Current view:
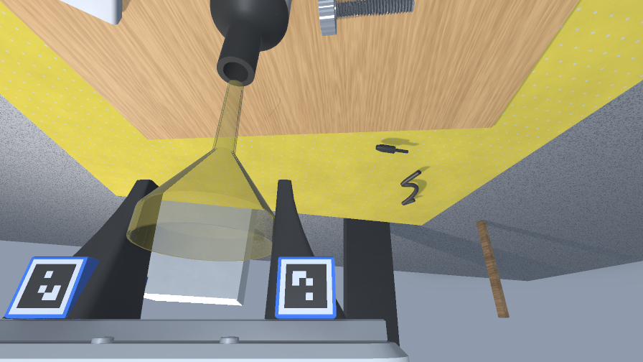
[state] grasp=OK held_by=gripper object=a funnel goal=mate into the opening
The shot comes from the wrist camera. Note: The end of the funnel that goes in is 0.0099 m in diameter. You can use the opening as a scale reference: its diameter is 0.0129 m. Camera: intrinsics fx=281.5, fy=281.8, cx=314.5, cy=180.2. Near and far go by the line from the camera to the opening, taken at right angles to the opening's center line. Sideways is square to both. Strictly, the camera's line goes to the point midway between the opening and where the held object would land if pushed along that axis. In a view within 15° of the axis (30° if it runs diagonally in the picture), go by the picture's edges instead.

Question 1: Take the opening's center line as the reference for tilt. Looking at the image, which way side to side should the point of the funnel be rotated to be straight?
Right
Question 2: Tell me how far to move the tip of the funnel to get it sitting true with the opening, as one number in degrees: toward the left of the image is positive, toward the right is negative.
-2.2°
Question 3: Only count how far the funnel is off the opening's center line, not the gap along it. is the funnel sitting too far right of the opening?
yes
